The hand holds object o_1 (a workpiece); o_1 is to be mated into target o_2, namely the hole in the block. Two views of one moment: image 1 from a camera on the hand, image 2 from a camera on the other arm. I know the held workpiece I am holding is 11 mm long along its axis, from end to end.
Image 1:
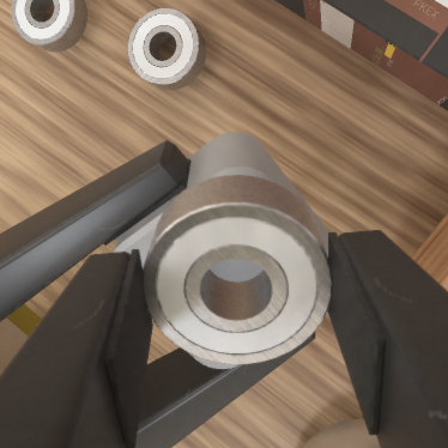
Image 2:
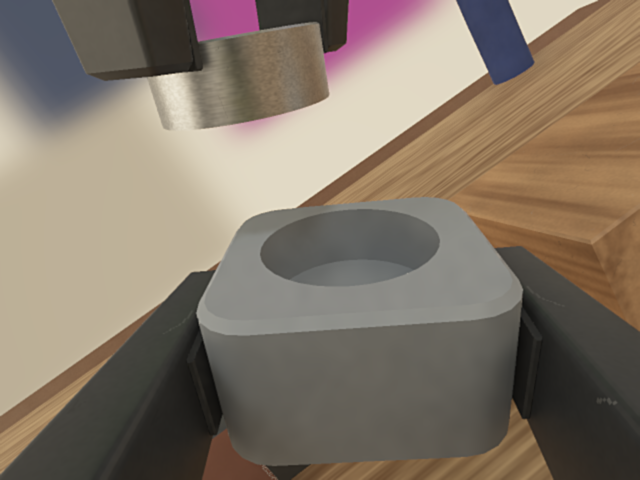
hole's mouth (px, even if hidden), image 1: (234, 277)
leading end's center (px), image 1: (236, 254)
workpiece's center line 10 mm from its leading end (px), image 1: (236, 288)
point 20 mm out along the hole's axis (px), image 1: (239, 339)
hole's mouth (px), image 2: (348, 240)
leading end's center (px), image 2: (247, 108)
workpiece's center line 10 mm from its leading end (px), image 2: (232, 43)
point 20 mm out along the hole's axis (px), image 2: (337, 112)
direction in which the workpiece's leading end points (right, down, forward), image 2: [0.16, 0.89, 0.43]
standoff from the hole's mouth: 20.5 mm
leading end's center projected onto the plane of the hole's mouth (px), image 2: (266, 224)
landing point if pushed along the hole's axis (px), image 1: (231, 201)
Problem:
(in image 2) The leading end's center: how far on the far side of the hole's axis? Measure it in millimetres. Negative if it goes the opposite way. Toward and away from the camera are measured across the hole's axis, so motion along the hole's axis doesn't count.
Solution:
12.0
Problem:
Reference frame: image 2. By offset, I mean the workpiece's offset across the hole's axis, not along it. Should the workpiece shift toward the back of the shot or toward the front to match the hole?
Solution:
Toward the front
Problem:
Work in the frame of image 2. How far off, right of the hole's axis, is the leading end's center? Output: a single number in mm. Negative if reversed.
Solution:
-13.5
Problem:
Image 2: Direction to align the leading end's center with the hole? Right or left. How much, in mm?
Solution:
right, 13.5 mm
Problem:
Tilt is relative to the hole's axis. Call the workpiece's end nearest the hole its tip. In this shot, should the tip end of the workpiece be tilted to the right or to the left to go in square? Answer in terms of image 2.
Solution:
It should be tilted to the left.
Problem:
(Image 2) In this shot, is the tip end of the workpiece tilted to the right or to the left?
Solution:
It's tilted to the right.
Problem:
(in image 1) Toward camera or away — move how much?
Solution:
18.0 mm away from the camera.
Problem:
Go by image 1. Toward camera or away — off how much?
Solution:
18.0 mm toward the camera.
